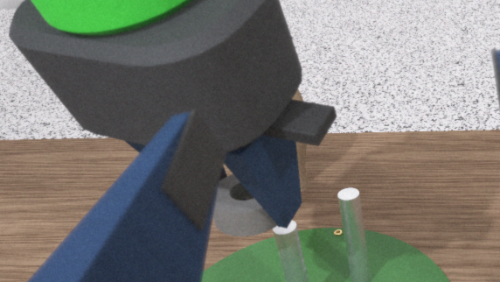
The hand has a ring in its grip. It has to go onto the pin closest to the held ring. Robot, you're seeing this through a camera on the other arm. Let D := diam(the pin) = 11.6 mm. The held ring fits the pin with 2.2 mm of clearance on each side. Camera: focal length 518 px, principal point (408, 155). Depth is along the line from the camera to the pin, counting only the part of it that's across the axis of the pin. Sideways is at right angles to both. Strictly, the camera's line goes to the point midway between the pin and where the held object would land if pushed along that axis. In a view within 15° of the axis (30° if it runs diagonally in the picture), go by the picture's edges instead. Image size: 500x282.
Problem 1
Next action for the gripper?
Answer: Tilt the ring's top 3 degrees to the left and 2 degrees away from the viewer, pivoting on its lower end. Move the ring 13.2 mm to the right. Then push it straight on.
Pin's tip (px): (284, 227)
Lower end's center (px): (252, 213)
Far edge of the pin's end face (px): (282, 220)
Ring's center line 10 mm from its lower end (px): (248, 196)
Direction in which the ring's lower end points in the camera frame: [0.01, 0.86, 0.52]
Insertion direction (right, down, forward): [0.07, 0.87, 0.49]
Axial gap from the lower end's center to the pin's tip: 13.0 mm
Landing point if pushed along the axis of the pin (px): (257, 235)
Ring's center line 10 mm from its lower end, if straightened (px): (247, 195)
